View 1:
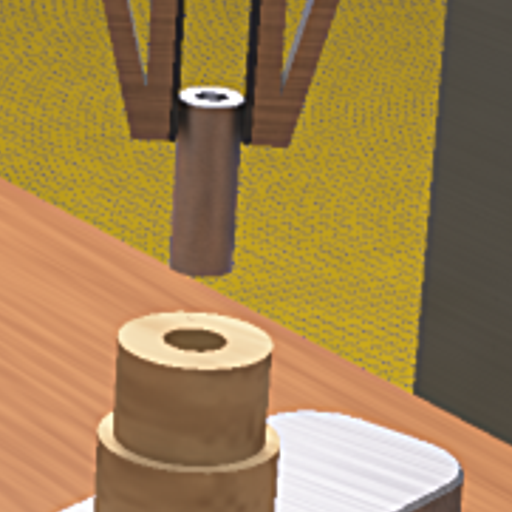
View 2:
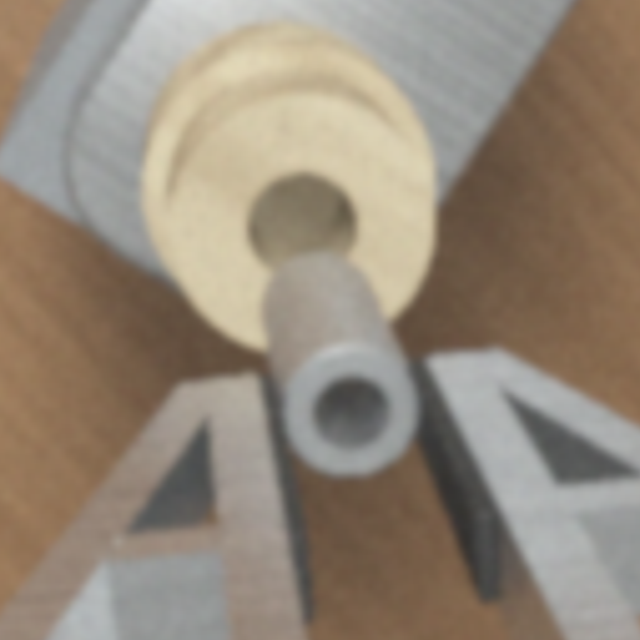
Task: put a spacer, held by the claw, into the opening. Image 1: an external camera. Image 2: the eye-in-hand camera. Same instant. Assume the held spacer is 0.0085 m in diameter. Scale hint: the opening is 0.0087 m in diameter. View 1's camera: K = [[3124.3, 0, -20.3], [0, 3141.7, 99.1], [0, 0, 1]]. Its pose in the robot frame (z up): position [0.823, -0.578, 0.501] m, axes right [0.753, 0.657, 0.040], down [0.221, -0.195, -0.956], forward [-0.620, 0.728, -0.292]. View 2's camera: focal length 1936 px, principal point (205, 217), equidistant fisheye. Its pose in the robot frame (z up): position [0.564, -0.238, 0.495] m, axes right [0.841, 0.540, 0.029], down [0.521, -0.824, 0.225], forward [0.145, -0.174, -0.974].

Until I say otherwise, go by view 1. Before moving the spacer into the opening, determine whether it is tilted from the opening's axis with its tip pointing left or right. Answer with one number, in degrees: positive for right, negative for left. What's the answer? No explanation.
0

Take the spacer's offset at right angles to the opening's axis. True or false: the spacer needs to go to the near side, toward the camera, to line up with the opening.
False
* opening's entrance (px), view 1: (195, 340)
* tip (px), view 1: (200, 266)
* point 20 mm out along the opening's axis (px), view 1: (204, 198)
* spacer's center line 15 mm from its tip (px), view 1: (207, 158)
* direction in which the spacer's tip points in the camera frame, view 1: [-0.04, 0.96, 0.29]
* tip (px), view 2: (318, 309)
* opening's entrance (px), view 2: (302, 226)
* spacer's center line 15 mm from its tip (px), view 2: (338, 371)
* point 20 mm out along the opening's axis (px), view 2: (325, 294)
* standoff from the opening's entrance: 11.7 mm
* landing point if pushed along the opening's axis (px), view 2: (305, 268)
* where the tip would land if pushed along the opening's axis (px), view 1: (195, 349)
